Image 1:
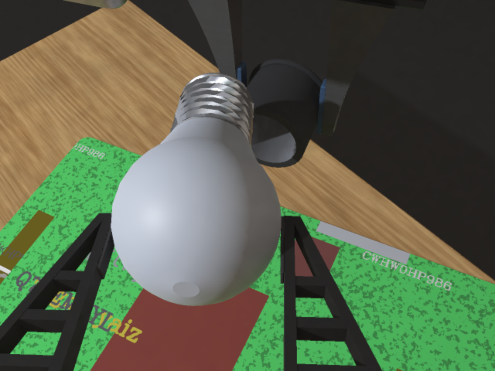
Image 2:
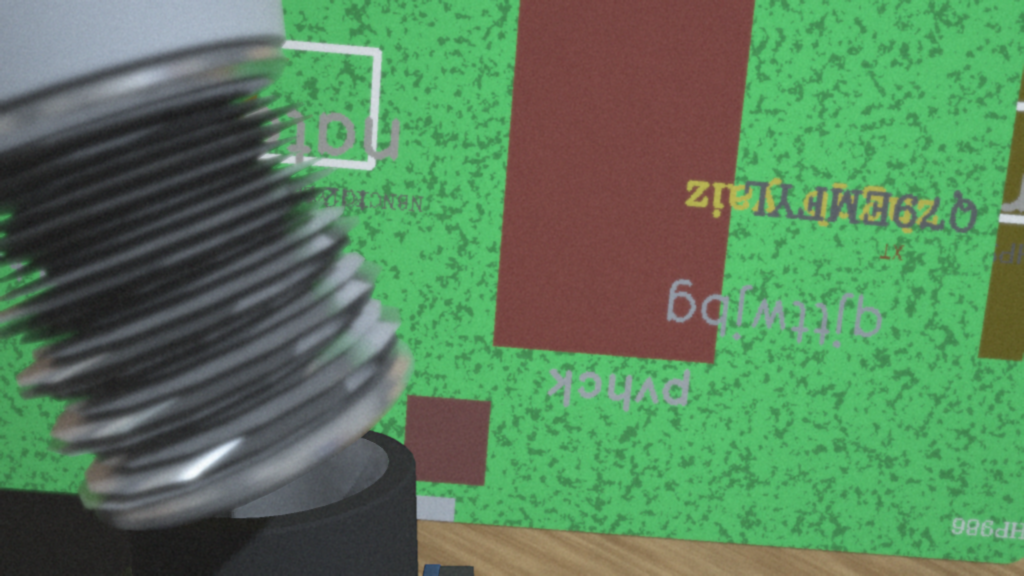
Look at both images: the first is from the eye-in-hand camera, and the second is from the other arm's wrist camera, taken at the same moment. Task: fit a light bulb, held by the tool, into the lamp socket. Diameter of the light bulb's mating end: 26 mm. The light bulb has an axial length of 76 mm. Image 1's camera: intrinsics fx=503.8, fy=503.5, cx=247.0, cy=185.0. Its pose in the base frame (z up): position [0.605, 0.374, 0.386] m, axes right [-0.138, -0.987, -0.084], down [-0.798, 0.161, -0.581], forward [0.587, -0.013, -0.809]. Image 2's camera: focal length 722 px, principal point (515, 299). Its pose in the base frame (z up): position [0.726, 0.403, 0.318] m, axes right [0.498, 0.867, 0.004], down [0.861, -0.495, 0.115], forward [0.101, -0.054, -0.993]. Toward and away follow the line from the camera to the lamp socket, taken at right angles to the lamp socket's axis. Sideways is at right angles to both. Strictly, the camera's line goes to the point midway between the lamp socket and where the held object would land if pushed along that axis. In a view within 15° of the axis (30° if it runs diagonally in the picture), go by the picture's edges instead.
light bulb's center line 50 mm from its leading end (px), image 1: (199, 208)
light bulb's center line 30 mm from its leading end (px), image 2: (70, 43)
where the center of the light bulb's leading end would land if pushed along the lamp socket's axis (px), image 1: (235, 73)
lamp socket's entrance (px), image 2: (278, 468)
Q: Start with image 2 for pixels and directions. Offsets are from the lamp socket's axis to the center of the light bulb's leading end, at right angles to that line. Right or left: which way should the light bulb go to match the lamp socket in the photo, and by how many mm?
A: Right, 0.8 mm
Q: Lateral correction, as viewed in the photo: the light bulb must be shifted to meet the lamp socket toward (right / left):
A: Right
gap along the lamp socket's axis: 16.2 mm
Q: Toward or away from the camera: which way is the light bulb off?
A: Toward the camera
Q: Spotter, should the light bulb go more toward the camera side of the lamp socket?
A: No
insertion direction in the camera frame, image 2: [0.00, 0.99, 0.16]
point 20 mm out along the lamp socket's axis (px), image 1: (245, 175)
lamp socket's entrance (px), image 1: (264, 139)
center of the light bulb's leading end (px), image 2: (267, 428)
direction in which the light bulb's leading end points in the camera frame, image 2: [0.33, 0.90, 0.29]
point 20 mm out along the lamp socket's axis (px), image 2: (270, 309)
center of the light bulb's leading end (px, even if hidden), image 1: (217, 103)
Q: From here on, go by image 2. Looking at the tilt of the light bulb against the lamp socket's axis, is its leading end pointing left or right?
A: right
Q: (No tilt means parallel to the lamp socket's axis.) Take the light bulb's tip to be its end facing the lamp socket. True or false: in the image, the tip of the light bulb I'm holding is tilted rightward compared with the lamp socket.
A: True
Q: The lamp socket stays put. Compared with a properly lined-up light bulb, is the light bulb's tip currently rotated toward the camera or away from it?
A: The tip is rotated 1.7° away from the camera.
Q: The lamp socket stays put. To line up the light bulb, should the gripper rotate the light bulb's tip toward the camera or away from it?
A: Rotate the tip 1.7° toward the camera.
